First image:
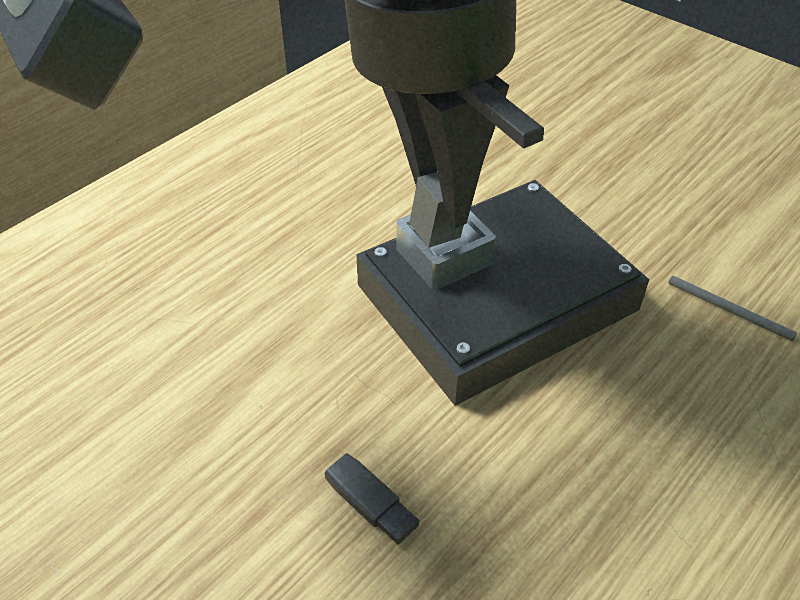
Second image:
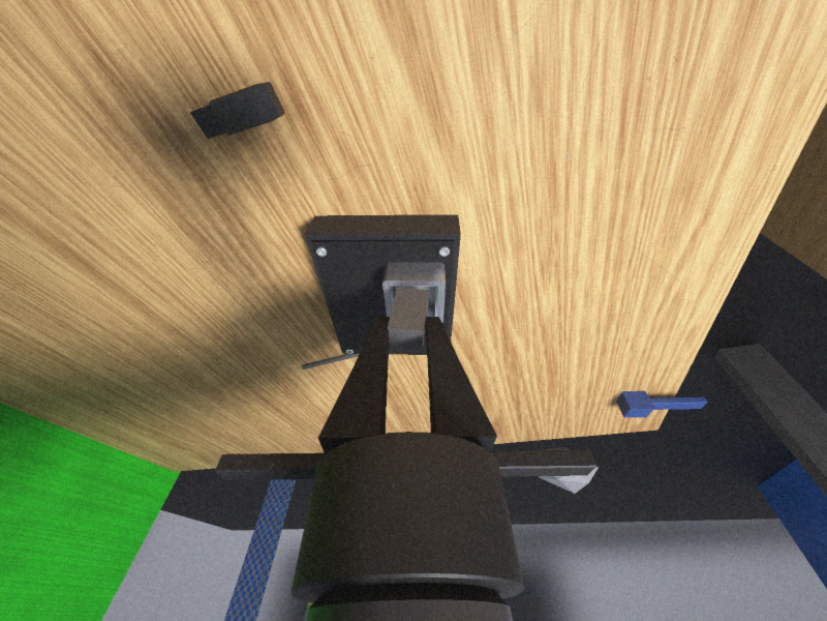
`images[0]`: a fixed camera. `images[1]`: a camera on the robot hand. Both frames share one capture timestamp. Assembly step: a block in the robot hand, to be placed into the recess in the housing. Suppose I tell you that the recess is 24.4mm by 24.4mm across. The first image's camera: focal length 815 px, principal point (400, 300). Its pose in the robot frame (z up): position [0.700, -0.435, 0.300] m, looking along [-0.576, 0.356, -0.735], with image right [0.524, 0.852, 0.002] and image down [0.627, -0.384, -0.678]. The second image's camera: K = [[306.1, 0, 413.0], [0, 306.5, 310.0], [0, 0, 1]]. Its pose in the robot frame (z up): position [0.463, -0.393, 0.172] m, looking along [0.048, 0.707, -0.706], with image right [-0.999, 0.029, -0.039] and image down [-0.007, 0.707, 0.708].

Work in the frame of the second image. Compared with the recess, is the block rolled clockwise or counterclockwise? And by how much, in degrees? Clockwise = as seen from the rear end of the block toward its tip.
2.2 deg clockwise
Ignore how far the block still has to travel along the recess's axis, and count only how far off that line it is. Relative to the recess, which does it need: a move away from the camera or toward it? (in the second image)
away
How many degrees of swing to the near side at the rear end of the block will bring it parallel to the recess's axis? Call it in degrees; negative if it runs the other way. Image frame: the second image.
5.7
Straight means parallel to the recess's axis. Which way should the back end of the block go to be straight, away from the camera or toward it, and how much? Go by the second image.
Toward the camera, 5.7 degrees.
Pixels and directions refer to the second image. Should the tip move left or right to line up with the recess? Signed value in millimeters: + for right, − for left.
1.2
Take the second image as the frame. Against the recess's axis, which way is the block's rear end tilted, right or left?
Left
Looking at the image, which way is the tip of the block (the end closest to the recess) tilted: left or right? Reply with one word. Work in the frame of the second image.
right
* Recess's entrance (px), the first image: (445, 229)
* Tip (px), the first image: (434, 230)
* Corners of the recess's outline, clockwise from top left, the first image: (409, 223), (452, 205), (481, 235), (438, 254)
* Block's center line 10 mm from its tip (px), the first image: (438, 214)
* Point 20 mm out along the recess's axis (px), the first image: (447, 196)
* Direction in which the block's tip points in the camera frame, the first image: [-0.13, 0.65, 0.75]
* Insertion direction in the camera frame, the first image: [0.00, 0.68, 0.74]
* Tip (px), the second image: (412, 299)
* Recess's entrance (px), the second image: (414, 303)
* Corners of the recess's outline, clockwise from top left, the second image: (392, 287), (435, 288), (434, 318), (395, 317)
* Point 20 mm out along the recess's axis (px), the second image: (413, 329)
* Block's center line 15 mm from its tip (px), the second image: (409, 319)
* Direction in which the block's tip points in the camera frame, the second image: [0.13, -0.77, 0.63]
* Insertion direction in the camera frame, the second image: [0.04, -0.71, 0.71]
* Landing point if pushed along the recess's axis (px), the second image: (412, 295)
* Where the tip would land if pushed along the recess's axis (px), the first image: (434, 235)
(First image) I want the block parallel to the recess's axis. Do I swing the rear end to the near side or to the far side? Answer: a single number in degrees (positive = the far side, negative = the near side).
1.3
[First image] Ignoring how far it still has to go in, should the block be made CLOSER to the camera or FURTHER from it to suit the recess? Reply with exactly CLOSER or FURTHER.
FURTHER
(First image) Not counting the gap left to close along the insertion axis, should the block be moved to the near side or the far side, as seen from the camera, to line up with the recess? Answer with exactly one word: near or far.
far
